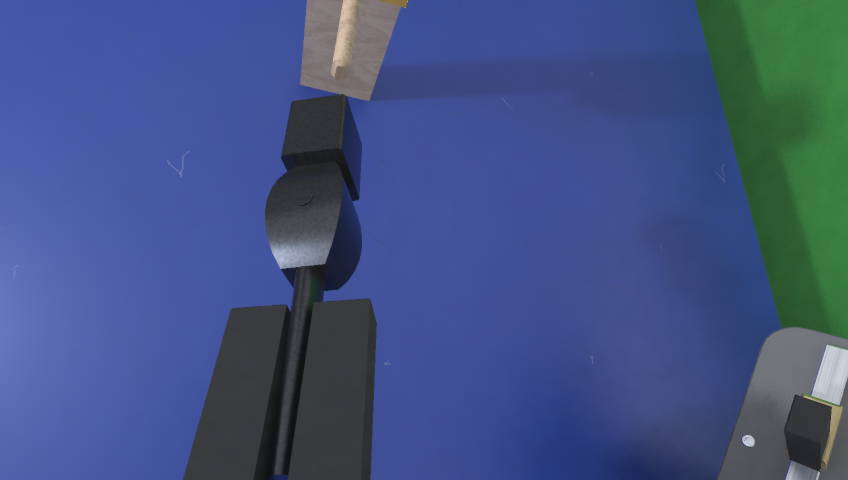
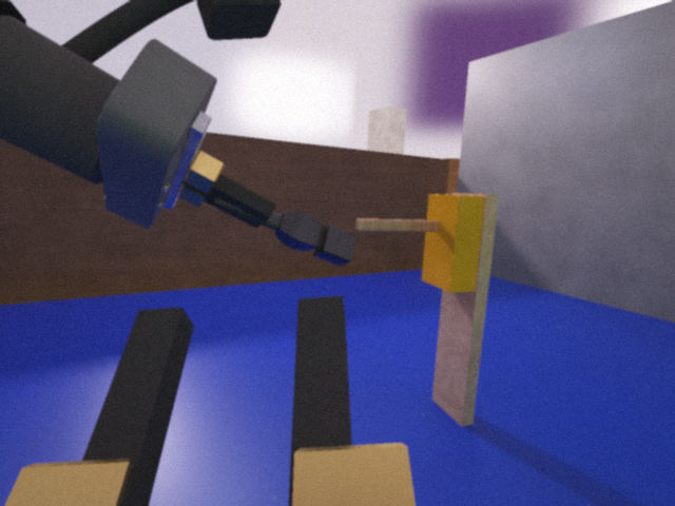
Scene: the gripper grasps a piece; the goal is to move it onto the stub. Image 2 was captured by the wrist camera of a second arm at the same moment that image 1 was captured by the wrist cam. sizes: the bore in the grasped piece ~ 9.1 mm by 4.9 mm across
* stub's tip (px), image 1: (339, 73)
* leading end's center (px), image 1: (328, 124)
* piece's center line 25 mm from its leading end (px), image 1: (321, 188)
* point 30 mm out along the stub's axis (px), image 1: (322, 179)
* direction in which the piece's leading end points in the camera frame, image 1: [-0.04, -0.80, 0.60]
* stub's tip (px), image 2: (356, 224)
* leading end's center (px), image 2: (347, 251)
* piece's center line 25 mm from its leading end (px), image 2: (316, 238)
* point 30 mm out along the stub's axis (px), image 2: (315, 224)
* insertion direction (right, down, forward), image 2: [0.94, -0.01, 0.34]
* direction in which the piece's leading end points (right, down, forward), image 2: [0.85, 0.34, 0.40]
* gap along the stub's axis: 5.3 mm
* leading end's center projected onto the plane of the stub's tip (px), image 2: (354, 251)
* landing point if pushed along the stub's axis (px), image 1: (331, 108)
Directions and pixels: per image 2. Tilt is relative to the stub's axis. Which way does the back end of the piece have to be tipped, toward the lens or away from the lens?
Away from the lens
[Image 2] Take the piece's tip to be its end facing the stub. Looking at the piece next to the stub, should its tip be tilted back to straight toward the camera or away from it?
Its tip should be tilted back toward the camera.
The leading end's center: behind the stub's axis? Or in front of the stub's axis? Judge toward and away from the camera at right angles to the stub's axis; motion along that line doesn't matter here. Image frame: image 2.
behind
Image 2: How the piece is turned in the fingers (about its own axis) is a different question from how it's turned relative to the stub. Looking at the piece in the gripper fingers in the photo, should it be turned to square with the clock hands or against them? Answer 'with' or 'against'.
with
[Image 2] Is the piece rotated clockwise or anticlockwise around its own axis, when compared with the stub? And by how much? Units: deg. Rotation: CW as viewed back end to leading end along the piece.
24.3 degrees anticlockwise
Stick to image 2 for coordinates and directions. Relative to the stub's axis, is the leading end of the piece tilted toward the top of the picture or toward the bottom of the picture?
down
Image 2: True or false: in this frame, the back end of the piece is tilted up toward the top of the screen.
True
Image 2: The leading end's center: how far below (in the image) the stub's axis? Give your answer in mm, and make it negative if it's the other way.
18.5
